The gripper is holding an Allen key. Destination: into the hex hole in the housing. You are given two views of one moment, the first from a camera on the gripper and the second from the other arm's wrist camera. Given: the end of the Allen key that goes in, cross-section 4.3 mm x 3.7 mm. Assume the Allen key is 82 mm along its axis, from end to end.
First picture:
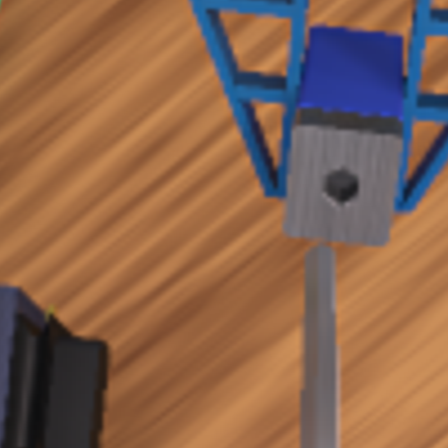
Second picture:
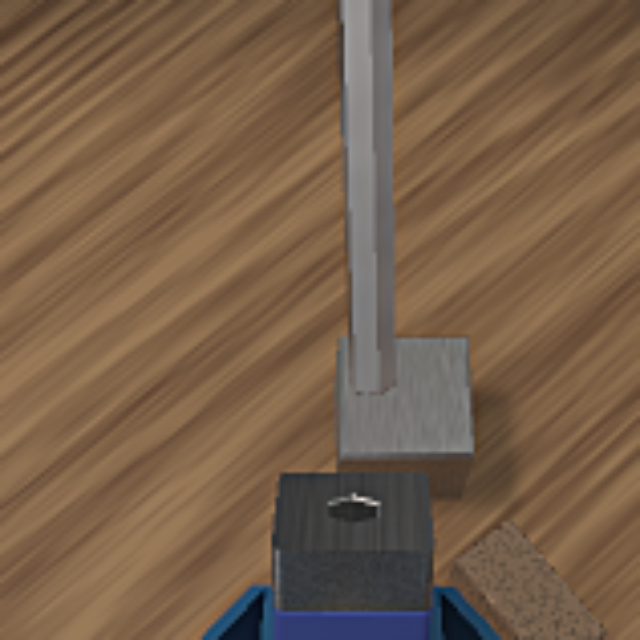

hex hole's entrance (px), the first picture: [341, 187]
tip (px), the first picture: [321, 257]
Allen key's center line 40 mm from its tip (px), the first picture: [318, 431]
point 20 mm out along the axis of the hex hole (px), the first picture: [335, 257]
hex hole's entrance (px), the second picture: [353, 509]
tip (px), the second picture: [372, 387]
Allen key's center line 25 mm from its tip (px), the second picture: [365, 77]
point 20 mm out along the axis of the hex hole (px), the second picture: [355, 286]
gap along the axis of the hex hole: 9.3 mm
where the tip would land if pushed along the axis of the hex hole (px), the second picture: [370, 482]
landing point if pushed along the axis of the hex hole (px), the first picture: [324, 225]
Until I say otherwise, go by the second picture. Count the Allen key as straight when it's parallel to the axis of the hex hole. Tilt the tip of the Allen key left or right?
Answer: Left
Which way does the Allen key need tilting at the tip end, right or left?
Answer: Left
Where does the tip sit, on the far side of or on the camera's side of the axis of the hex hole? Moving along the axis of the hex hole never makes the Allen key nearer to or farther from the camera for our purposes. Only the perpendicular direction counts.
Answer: far side
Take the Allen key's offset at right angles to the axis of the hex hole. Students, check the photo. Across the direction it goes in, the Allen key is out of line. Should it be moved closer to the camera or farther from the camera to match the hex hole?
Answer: Closer
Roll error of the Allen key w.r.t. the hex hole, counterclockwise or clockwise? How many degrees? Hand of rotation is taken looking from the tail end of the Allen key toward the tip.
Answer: Can't tell exactly from this view: somewhere between 2 deg clockwise and 31 deg counterclockwise. A closer look or another angle would help.
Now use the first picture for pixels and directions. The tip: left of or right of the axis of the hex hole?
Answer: left
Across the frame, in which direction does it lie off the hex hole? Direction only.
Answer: left
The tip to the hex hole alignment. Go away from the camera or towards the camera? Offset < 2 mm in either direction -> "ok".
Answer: towards
